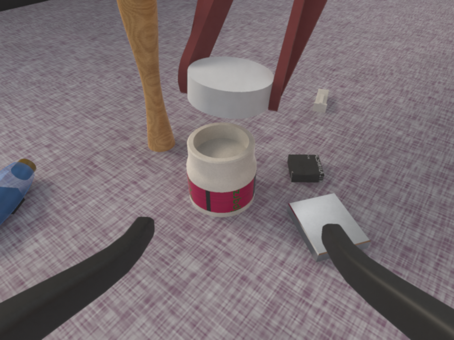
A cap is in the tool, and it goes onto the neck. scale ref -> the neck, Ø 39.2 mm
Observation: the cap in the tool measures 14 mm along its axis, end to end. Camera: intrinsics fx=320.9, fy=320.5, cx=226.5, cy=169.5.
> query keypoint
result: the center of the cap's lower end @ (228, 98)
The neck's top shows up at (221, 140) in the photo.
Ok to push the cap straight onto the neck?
Not yet. Swing the cap's tail end 5° left and 2° toward the camera, pivoting on its bottom. Move the cap 4.3 mm left and 3.1 mm toward the camera. Then guide it straight on.
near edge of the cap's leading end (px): (229, 118)
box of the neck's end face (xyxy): [188, 122, 253, 161]
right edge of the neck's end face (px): (253, 140)
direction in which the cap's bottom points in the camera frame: [-0.08, 0.77, 0.63]
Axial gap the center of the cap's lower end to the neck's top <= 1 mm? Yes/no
no
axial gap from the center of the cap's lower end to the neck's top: 25.5 mm
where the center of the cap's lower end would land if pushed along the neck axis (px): (228, 137)
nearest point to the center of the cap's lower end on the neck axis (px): (220, 101)
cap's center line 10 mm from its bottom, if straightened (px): (228, 80)
